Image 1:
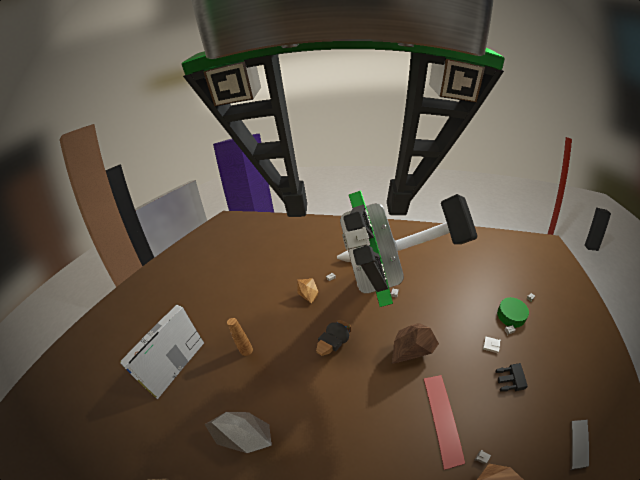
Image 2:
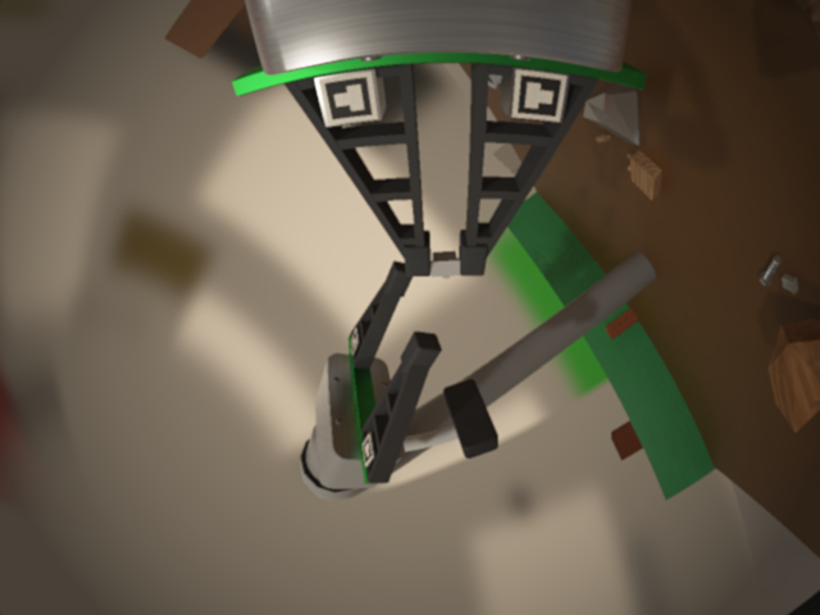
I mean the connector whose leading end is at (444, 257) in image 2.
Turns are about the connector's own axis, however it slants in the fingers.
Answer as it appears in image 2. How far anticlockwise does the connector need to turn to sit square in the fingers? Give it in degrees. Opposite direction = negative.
-3
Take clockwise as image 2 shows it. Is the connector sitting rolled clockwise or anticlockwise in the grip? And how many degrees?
Anticlockwise, 3 deg
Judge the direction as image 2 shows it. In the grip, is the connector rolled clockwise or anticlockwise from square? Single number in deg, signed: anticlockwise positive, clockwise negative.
3
